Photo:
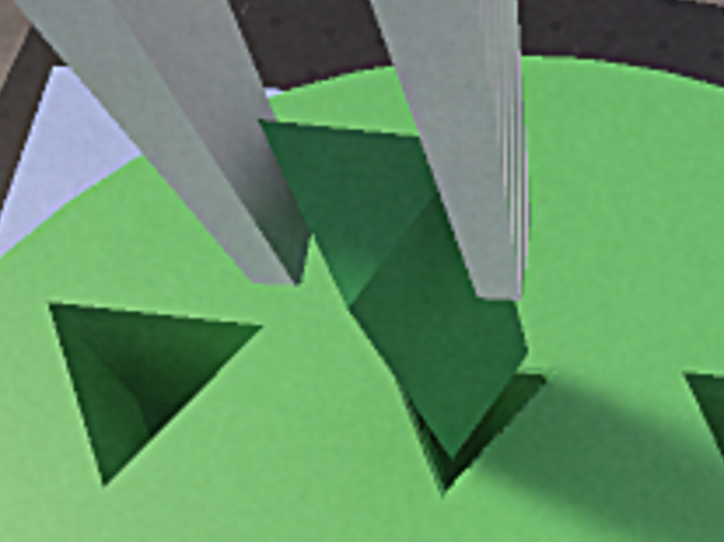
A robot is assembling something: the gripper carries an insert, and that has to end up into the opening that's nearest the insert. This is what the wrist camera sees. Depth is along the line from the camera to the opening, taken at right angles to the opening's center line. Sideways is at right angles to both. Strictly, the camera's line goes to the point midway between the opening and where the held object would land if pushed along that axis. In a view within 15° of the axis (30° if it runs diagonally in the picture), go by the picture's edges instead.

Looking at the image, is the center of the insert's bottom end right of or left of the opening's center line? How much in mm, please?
right, 1.1 mm

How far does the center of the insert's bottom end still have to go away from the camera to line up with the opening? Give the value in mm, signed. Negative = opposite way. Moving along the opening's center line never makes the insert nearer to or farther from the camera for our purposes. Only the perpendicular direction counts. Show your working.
Bottom at (459, 384), opening at (461, 405)
Gap along the axis ≈ 5.1 mm
Pushed straight in, it lands at (463, 396)
Its miss has a component of 8.1 px away from the camera
Scale that way ≈ 4.67 px/mm
Offset = 8.1 / 4.67 = 1.7 mm
So: -1.7

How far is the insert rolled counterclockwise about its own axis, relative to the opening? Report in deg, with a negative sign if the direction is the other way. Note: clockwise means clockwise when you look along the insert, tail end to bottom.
+3

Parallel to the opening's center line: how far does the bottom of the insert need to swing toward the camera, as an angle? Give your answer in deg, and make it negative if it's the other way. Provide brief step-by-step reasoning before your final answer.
Bottom at (459, 384)
50 mm back along its center line: (416, 301)
If it were straight, that would be at (399, 230)
The difference has a component of 66.7 px toward the camera
At about 5.75 px/mm, that's 66.7 / 5.75 = 11.6 mm
Its tail end leans asin(11.6 / 50) = 13° that way, so its bottom points away from the camera
So: +13
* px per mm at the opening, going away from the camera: 4.7
